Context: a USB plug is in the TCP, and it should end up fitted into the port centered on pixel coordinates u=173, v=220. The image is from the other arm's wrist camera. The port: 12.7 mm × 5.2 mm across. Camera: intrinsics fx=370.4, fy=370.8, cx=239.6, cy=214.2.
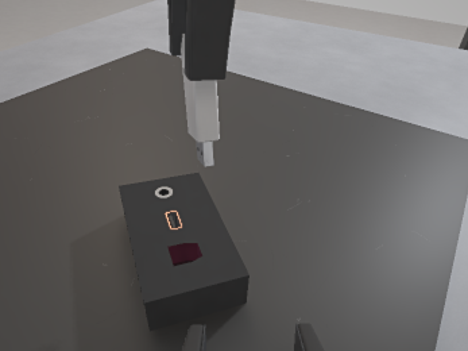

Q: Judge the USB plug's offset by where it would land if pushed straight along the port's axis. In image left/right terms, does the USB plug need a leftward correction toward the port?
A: Yes
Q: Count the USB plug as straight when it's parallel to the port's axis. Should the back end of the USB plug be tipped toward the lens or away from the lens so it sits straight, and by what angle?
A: Toward the lens, 15°
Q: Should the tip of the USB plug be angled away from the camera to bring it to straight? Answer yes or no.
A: yes
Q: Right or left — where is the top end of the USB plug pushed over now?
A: It is pushed over to the left.
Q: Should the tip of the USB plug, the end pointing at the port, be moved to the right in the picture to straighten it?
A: No
